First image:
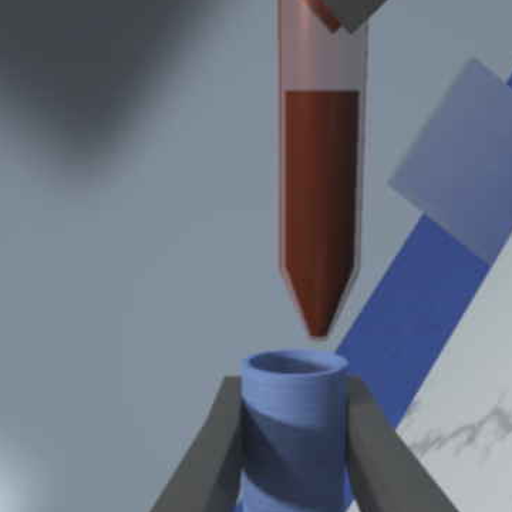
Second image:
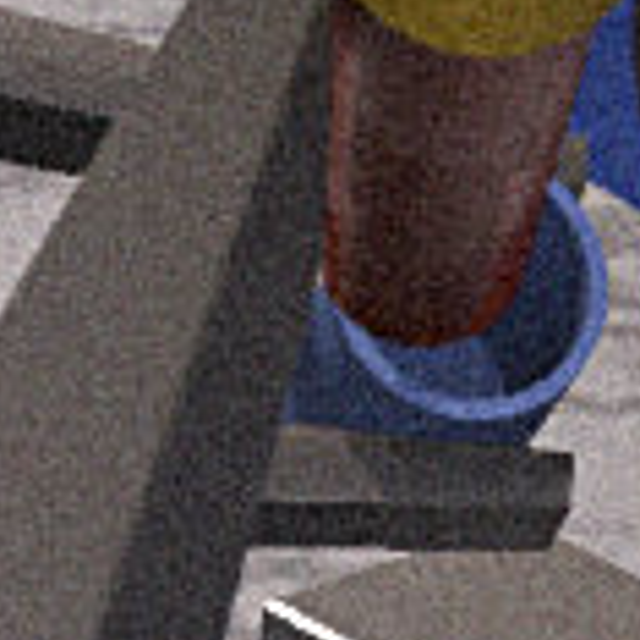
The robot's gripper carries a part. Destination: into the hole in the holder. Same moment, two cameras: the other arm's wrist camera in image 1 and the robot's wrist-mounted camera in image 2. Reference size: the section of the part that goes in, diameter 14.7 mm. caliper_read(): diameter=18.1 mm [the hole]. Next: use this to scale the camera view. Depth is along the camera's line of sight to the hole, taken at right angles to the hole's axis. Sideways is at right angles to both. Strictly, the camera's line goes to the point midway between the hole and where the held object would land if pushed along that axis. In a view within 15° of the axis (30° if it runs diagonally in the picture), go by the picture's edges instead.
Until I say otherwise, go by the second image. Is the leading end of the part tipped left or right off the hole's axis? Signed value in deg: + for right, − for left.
5
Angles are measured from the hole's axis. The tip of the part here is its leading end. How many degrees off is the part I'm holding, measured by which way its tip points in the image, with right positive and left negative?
5°
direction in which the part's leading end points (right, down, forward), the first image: [0.01, 0.94, 0.33]
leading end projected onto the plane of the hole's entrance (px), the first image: (317, 368)
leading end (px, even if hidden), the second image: (408, 303)
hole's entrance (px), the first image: (294, 361)
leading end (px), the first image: (318, 338)
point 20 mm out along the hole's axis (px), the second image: (519, 189)
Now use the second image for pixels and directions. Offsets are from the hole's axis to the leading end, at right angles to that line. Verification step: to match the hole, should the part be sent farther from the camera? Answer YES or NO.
YES
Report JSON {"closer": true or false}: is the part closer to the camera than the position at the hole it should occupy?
{"closer": true}
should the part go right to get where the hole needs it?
yes
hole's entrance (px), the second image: (471, 278)
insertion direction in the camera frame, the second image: [-0.13, 0.47, 0.87]
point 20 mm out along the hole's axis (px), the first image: (295, 259)
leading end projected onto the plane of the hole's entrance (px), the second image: (397, 326)
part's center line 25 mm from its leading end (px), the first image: (320, 204)
